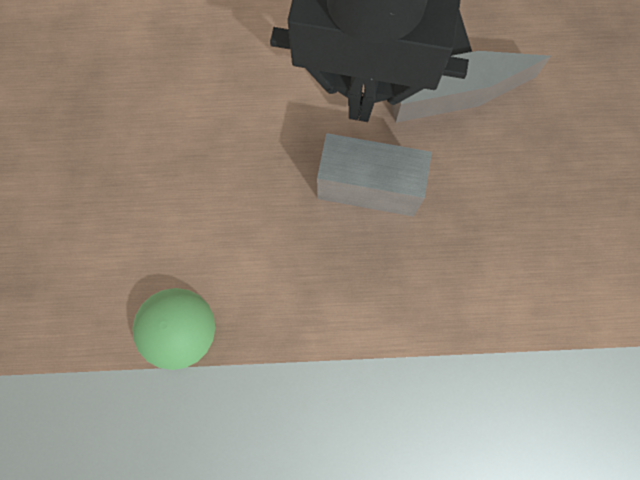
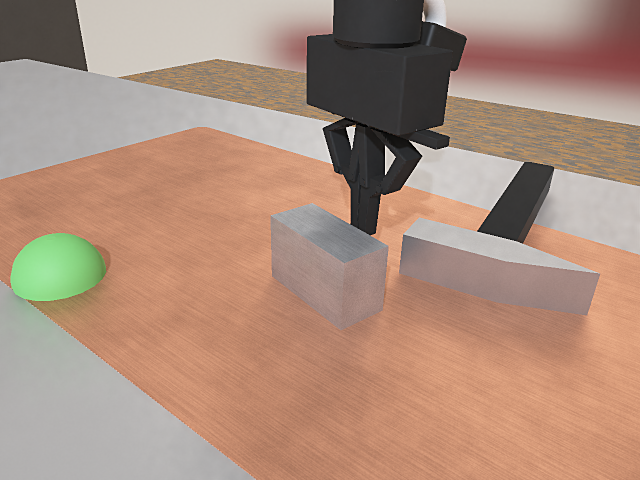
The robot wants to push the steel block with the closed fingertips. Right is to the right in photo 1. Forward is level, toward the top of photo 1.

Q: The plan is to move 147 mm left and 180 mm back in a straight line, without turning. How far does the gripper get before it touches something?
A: About 28 mm
